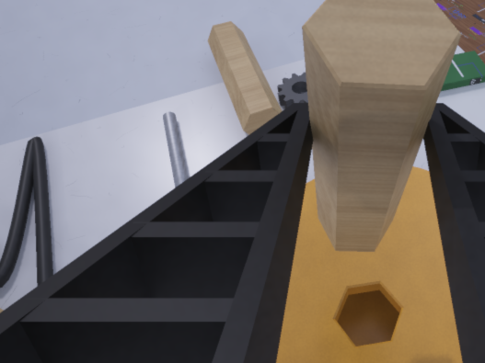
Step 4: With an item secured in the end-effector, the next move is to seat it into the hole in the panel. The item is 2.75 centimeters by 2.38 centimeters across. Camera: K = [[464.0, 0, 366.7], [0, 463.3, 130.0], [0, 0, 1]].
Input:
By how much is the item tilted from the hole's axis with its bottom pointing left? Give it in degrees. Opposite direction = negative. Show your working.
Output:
Bottom at (355, 219)
50 mm back along its center line: (363, 162)
If it were straight, that would be at (352, 125)
The difference has a component of 10.8 px right
At about 3.57 px/mm, that's 10.8 / 3.57 = 3.0 mm
Its back end leans asin(3.0 / 50) = 3° that way, so its bottom points left
Final answer: 3

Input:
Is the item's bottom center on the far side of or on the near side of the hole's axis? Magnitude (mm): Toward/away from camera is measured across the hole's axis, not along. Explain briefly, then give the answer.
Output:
Bottom at (355, 219), hole at (368, 312)
Gap along the axis ≈ 46.9 mm
Pushed straight in, it lands at (357, 276)
Its miss has a component of 36.1 px to the far side
Scale that way ≈ 2.26 px/mm
Offset = 36.1 / 2.26 = 16.0 mm
Final answer: 16.0 mm to the far side

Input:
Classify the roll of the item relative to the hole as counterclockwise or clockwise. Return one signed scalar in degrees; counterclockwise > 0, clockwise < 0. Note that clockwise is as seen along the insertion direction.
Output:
-9

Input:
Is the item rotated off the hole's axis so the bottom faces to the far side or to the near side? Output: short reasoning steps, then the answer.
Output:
If it were straight, the item would be seen about 32° from end-on
It's seen about 18° from end-on
Its back end leans 32 - 18 = 14° to the near side, so its bottom points to the far side
Final answer: Far side

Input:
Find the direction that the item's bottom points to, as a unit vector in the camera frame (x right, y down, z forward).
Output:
[-0.07, 0.48, 0.87]
